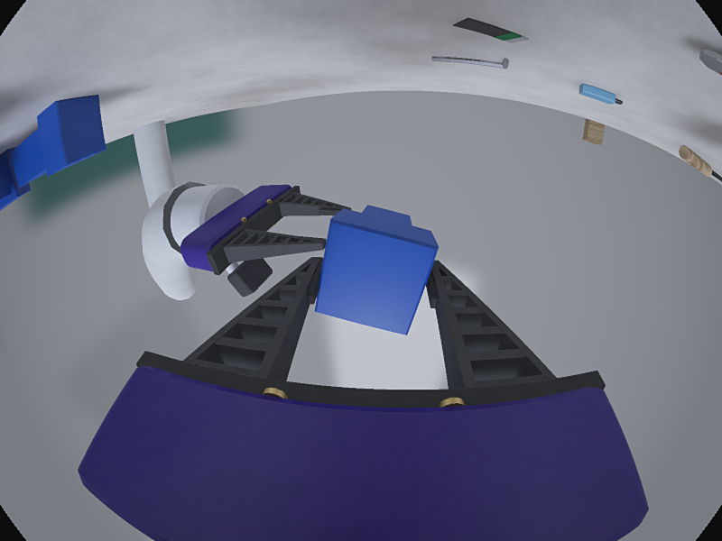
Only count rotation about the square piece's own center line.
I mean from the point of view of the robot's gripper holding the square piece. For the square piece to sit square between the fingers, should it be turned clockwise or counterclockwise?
Counterclockwise
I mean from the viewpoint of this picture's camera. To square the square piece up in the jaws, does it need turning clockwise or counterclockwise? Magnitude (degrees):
13° counterclockwise
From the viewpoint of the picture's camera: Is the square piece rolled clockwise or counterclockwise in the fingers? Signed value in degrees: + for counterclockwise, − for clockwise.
-13
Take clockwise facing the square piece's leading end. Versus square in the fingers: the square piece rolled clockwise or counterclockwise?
Counterclockwise
